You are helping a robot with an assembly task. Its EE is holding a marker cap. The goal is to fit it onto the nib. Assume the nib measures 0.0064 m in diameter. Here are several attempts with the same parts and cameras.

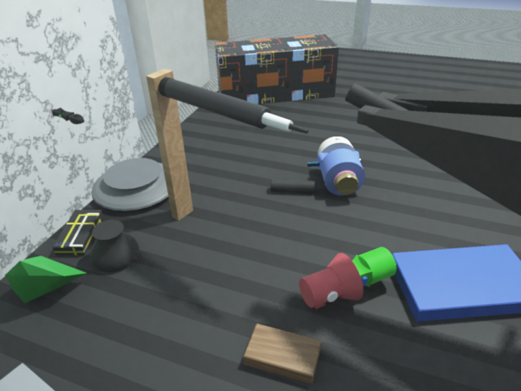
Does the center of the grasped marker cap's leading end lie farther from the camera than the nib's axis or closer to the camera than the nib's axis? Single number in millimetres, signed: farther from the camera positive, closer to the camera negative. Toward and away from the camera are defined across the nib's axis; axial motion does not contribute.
13

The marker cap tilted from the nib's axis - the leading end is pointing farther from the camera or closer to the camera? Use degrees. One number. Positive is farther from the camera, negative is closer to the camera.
-17

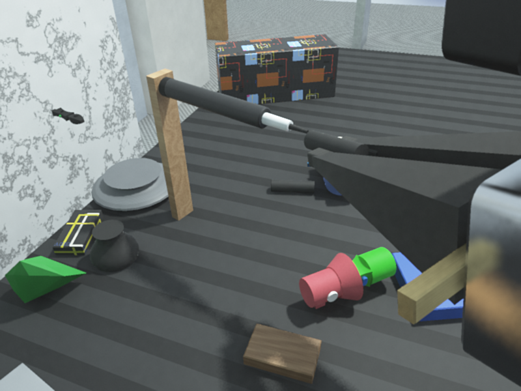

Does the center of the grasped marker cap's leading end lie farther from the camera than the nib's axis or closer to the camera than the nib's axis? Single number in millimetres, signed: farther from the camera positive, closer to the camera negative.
3

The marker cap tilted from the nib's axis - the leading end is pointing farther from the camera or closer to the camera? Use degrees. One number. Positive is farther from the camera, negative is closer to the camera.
21
